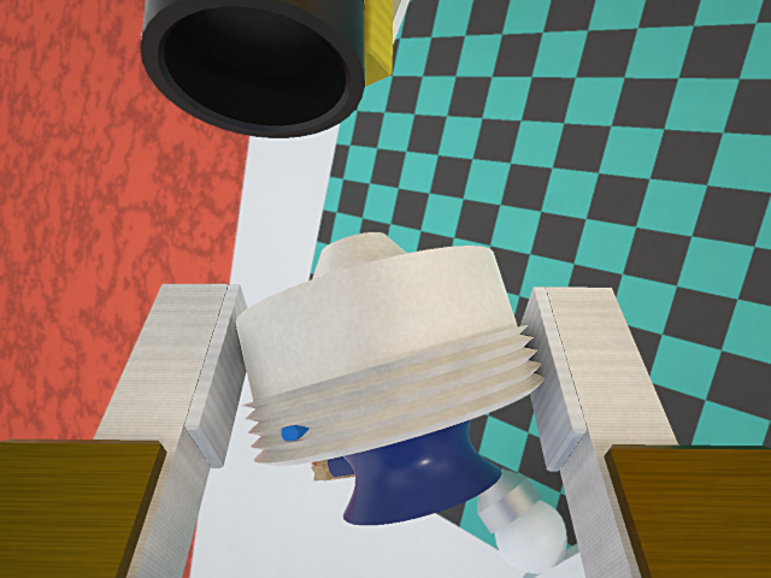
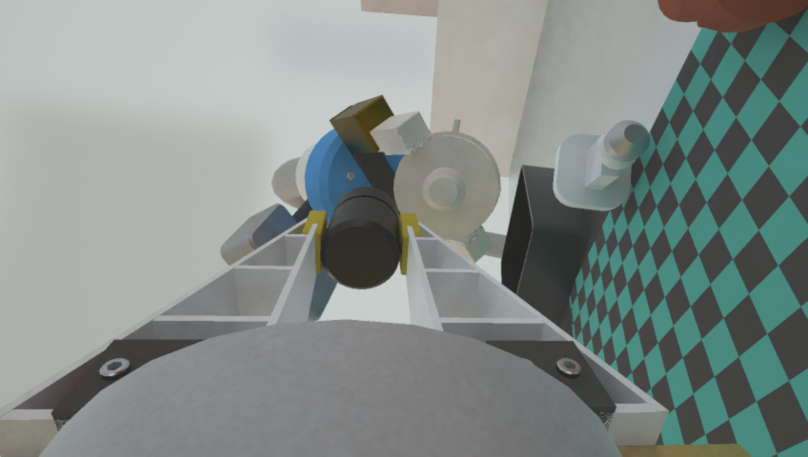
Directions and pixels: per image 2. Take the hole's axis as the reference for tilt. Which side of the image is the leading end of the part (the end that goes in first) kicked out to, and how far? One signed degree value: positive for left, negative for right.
10°

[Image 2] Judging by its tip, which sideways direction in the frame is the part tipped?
Left

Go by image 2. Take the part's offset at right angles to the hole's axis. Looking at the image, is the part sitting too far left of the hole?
No

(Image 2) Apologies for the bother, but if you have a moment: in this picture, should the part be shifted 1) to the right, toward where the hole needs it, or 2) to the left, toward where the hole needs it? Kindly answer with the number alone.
2

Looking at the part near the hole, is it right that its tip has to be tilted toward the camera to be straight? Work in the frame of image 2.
No

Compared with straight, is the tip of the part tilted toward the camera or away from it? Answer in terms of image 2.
The tip is tilted 11° toward the camera.

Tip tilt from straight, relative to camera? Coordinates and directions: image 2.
11° toward the camera.

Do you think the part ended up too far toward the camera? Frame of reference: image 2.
Yes

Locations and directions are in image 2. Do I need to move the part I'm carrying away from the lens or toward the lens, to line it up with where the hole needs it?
I need to move it away from the lens.
